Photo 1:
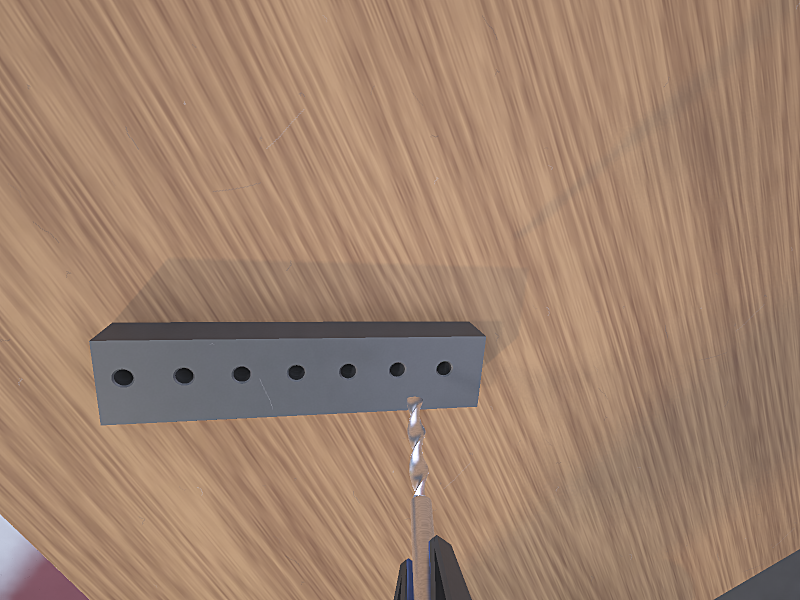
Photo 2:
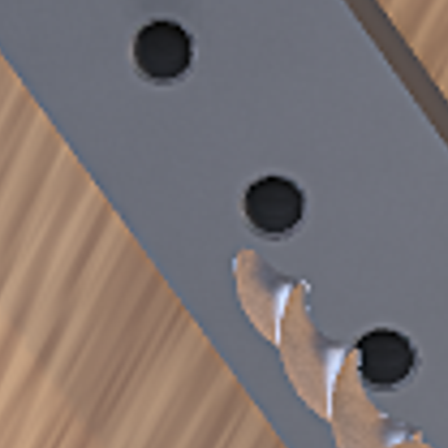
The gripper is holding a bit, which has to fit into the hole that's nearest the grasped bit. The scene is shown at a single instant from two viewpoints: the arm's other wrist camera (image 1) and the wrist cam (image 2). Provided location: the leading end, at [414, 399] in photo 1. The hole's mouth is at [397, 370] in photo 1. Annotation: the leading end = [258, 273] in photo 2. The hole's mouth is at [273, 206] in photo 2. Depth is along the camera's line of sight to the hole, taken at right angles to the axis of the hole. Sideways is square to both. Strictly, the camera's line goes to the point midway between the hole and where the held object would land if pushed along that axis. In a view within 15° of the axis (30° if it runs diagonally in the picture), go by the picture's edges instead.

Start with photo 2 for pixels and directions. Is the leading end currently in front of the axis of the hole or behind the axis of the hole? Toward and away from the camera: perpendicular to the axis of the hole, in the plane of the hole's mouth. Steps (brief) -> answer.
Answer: Photo 2: leading end at [258, 273], hole at [273, 206]
Photo 1: leading end at [414, 399], hole at [397, 370]
Let g be the gap along the axis, d the offset away from photo 2's camera, and s the offset to the right in photo 2
s ≈ -0.3 mm
In photo 2 it looks 6.2 mm out along the axis: 0.33 g + 0.94 d = 6.2
In photo 1 it looks 11.9 mm out along the axis: 0.46 g - 0.84 d + 0.28 s = 11.9
Solving: g = 23.2 mm, d = -1.6 mm
Answer: In front

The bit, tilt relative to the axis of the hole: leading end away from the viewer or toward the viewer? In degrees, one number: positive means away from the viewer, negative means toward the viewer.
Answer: 3

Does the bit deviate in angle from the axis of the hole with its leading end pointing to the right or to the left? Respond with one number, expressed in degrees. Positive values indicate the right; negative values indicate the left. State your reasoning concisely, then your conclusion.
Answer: Leading end at [258, 273]
30 mm back along its center line: [357, 412]
If it were straight, that would be at [233, 415]
The difference has a component of 122.0 px to the right
At about 13.32 px/mm, that's 122.0 / 13.32 = 9.2 mm
Its back end leans asin(9.2 / 30) = 18° that way, so its leading end points to the left
Answer: -18
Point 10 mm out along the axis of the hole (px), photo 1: [403, 381]
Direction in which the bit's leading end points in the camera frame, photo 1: [-0.02, -0.52, 0.86]
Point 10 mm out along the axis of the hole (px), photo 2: [267, 240]
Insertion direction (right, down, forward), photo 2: [0.20, -0.22, 0.95]
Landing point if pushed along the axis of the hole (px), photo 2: [273, 191]
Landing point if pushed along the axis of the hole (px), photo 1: [400, 372]

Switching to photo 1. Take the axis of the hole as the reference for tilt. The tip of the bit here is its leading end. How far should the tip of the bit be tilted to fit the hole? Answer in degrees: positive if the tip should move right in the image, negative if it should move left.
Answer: -16°
